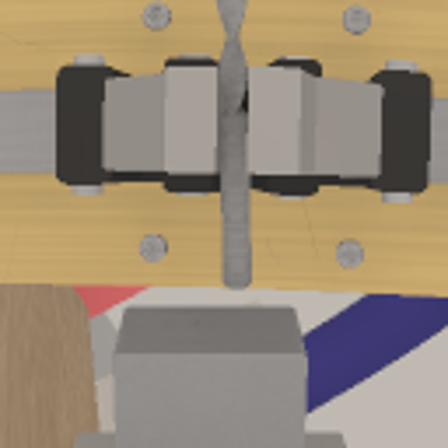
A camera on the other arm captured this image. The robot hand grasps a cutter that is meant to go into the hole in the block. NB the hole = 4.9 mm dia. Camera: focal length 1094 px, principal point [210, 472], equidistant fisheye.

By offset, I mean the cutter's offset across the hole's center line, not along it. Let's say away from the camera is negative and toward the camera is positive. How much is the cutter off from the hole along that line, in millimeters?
-4.0 mm

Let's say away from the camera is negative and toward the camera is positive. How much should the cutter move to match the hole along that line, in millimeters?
+4.0 mm

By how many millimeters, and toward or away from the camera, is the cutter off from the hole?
4.0 mm away from the camera.

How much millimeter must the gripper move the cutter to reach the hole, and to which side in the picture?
7.2 mm to the left

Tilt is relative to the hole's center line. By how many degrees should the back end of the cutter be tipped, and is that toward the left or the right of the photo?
1.6°, toward the right.

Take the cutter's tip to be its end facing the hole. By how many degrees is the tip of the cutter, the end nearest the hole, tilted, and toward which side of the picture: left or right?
1.6° to the right
